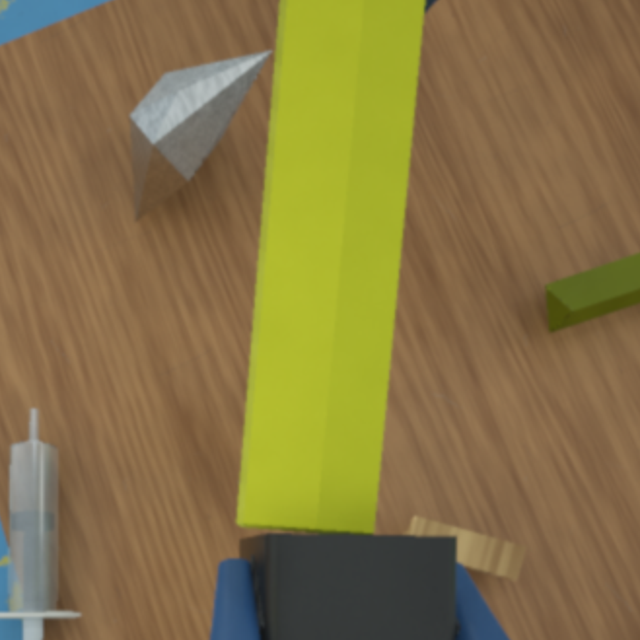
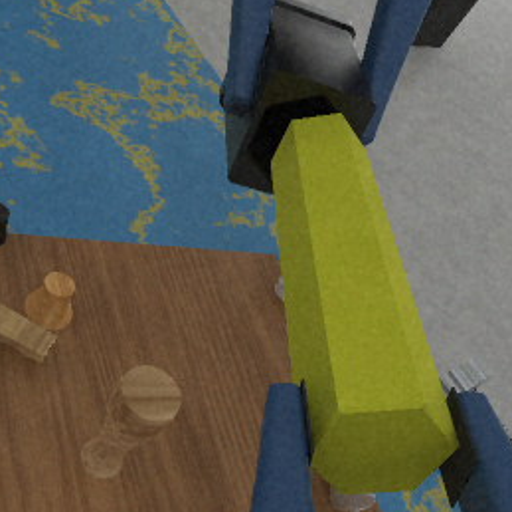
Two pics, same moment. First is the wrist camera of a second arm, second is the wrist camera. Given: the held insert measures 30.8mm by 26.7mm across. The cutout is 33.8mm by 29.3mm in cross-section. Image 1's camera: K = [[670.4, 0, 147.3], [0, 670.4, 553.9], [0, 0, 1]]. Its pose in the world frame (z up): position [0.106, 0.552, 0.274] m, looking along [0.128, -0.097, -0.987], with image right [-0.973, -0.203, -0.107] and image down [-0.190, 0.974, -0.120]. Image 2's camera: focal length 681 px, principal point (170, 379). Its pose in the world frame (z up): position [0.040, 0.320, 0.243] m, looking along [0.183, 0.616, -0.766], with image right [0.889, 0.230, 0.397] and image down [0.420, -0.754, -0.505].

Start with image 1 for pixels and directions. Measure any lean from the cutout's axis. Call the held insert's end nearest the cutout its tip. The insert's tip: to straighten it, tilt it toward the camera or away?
Toward, by 3°.

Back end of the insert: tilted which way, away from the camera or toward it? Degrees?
Toward the camera, 3°

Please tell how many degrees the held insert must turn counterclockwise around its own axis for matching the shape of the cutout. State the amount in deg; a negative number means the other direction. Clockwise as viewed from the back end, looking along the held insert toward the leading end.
2

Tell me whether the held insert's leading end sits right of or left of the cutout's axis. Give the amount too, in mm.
7.0 mm left

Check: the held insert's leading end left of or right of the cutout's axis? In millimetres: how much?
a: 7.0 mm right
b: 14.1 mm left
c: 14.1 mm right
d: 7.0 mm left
d

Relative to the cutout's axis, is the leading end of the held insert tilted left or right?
left
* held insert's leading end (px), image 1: (300, 531)
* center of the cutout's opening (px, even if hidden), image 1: (334, 537)
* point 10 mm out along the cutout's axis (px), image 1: (334, 491)
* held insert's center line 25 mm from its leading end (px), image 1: (311, 415)
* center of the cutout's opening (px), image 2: (298, 144)
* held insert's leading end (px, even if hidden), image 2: (317, 154)
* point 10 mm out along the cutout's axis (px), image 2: (302, 160)
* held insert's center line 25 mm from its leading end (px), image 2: (325, 192)
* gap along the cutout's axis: 1.4 mm
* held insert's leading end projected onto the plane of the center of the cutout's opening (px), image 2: (316, 152)
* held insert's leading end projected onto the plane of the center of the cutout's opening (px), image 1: (300, 537)
